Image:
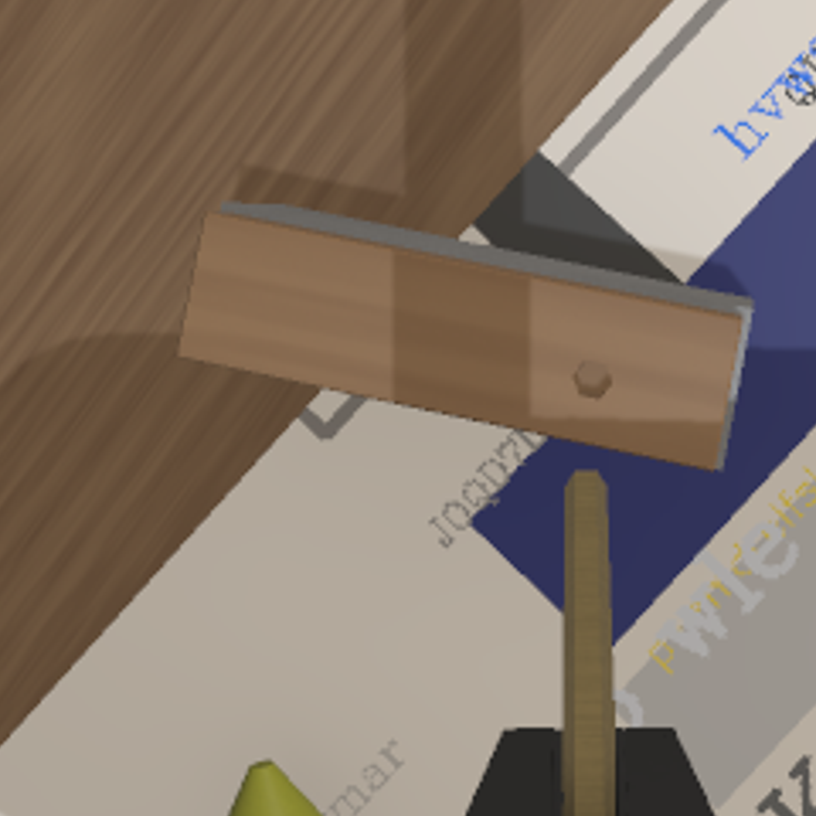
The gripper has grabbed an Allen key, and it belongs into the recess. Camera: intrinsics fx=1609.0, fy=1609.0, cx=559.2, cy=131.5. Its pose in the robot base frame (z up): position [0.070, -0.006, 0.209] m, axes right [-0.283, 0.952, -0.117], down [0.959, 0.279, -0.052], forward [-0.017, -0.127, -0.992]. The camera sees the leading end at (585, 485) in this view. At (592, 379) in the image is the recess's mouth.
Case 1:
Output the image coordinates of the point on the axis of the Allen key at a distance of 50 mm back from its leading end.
(589, 790)
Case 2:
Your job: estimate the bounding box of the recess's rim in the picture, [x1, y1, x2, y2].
[573, 360, 611, 399]
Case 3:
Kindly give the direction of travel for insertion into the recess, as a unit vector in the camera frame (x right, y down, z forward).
[0.12, 0.05, 0.99]
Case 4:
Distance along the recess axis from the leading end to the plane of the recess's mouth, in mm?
Can't tell exactly when looking along the axis: probably 13 to 34 mm. A look from the side would help.
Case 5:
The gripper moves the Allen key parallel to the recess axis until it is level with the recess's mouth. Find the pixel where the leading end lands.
(600, 460)
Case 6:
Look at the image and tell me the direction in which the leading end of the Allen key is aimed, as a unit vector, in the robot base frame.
[-0.29, -0.19, -0.94]
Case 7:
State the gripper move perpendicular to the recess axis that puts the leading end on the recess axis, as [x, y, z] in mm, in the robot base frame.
[-9.0, -3.8, 0.0]
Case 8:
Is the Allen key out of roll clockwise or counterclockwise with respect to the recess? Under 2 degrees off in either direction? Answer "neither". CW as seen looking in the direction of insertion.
counterclockwise
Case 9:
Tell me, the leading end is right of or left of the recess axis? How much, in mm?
right, 1.0 mm
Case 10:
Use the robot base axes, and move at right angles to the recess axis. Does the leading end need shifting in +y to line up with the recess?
no
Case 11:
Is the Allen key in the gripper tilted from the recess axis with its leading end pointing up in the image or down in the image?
up
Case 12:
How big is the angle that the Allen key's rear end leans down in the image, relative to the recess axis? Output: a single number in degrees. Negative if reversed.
19
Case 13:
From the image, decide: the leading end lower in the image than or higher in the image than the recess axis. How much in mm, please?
lower, 9.7 mm
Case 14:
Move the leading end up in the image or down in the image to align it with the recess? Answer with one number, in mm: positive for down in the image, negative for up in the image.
-9.7
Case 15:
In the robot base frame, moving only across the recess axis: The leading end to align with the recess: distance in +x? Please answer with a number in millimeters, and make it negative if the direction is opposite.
-9.0
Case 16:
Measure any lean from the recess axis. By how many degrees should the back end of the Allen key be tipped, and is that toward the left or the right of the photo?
6°, toward the left.
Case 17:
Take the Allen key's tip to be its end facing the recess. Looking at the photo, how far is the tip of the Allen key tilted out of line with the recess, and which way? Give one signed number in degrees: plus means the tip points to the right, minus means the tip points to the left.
-6°
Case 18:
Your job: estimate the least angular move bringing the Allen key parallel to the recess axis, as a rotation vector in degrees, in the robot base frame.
[11, -17, 0]
